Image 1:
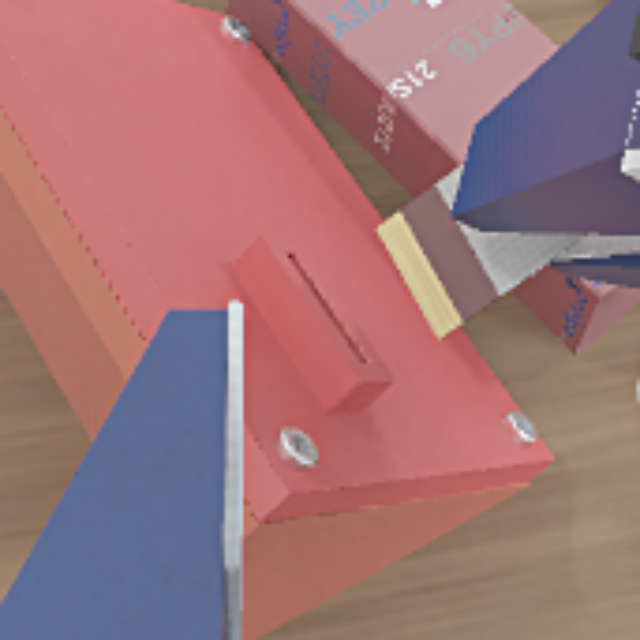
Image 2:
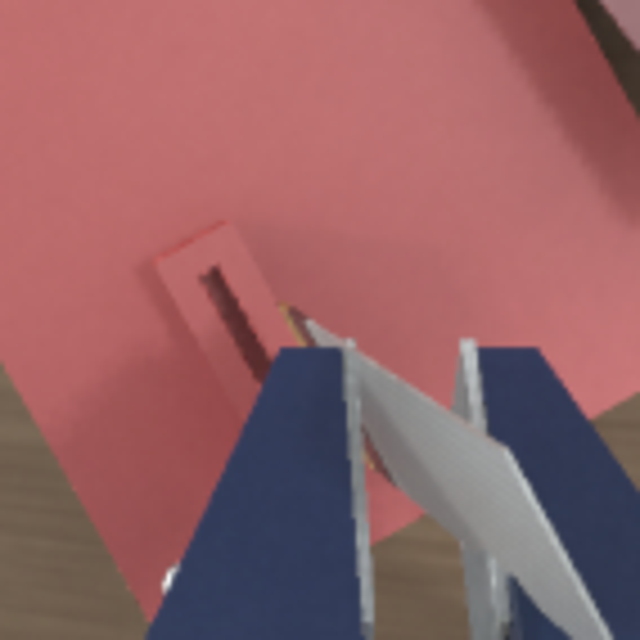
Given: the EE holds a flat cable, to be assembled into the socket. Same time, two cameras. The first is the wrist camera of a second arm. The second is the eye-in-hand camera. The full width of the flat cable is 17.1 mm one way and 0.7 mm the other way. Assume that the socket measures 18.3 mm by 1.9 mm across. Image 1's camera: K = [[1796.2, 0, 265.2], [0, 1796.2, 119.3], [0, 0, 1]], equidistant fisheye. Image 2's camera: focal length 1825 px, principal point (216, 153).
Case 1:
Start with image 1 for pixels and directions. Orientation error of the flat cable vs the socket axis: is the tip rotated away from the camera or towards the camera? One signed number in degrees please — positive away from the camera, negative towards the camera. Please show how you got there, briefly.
Tip at (408, 283)
10 mm back along its center line: (468, 239)
If it were straight, that would be at (460, 231)
The difference has a component of 1.1 px away from the camera
At about 2.76 px/mm, that's 1.1 / 2.76 = 0.4 mm
Its tail end leans asin(0.4 / 10) = 2° that way, so its tip points towards the camera
Answer: -2
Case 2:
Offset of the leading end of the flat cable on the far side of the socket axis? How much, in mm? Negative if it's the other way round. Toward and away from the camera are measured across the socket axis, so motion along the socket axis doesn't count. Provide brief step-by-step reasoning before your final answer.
Tip at (408, 283), socket at (327, 306)
Gap along the axis ≈ 9.2 mm
Pushed straight in, it lands at (361, 329)
Its miss has a component of 7.5 px away from the camera
Scale that way ≈ 3.25 px/mm
Offset = 7.5 / 3.25 = 2.3 mm
Answer: 2.3
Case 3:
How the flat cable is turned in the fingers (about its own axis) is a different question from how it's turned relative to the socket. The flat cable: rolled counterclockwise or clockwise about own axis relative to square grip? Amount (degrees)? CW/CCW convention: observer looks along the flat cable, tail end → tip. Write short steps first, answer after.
Across its tip, its midline runs from (377, 229) to (439, 339)
Square in the fingers, that would run from (396, 239) to (420, 330)
So it's rolled about 29° counterclockwise
Answer: counterclockwise, 29°
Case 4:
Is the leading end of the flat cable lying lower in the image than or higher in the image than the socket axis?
lower
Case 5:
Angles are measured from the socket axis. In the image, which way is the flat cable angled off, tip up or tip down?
Tip up
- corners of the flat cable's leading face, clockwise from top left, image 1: (376, 228), (378, 229), (440, 339), (438, 339)
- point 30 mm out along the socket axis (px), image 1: (484, 148)
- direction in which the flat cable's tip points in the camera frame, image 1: [-0.73, 0.58, 0.35]
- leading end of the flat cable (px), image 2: (324, 381)
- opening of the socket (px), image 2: (256, 355)
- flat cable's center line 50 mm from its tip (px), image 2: (518, 530)
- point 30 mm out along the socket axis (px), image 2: (284, 401)
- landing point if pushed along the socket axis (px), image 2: (313, 368)
